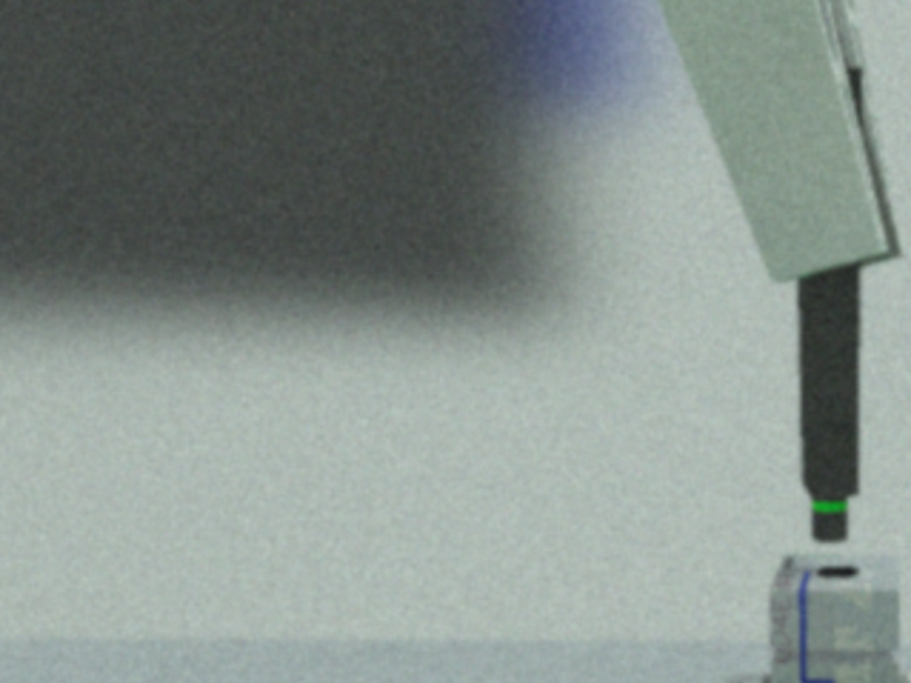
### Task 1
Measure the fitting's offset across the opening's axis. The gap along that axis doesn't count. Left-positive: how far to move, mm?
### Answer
-0.9 mm

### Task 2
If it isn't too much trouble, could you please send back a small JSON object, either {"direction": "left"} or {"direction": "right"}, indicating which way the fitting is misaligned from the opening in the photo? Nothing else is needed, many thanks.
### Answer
{"direction": "left"}
